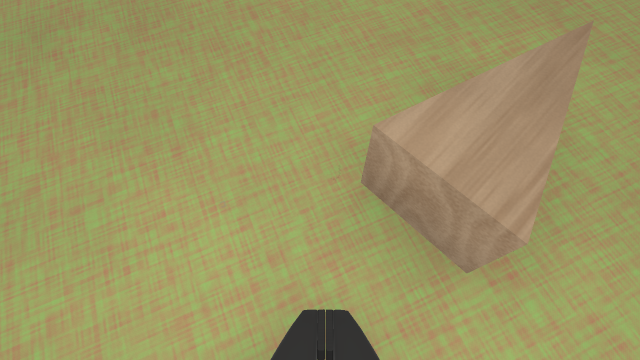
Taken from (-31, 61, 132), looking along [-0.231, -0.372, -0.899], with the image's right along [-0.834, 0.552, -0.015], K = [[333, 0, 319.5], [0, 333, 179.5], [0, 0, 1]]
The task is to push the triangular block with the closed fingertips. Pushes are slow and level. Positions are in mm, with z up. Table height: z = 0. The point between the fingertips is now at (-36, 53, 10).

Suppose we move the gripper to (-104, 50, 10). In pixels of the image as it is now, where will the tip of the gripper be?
(464, 203)

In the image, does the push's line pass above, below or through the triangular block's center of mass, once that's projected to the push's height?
Below it

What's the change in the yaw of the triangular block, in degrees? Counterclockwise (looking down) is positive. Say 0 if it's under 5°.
17

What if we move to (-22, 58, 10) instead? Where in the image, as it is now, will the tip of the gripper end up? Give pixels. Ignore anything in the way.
(298, 353)
